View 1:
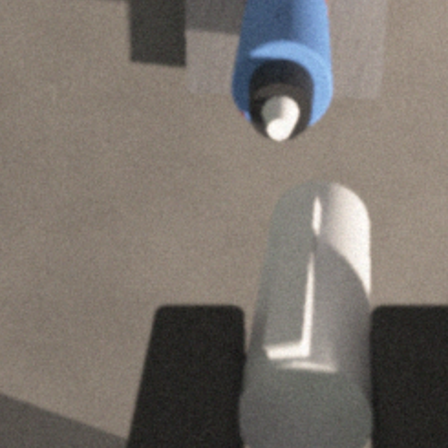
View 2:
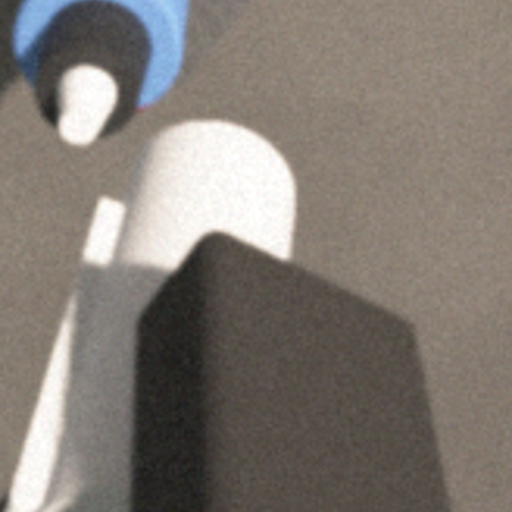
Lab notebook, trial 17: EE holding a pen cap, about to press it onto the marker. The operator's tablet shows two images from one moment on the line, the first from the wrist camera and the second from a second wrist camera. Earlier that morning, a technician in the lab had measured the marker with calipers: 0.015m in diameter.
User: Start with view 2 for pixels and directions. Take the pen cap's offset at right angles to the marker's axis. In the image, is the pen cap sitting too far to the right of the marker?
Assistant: Yes
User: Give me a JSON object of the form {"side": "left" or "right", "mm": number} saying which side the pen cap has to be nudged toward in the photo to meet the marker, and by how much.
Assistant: {"side": "left", "mm": 16.5}
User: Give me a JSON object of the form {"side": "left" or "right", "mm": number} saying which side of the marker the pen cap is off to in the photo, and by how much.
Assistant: {"side": "right", "mm": 16.5}
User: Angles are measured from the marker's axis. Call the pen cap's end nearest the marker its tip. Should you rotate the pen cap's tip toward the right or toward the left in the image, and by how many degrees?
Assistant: Toward the left, 4°
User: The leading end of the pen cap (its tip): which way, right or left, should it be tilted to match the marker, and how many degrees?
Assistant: Left, 4°
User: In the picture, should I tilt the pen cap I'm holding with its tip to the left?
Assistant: Yes
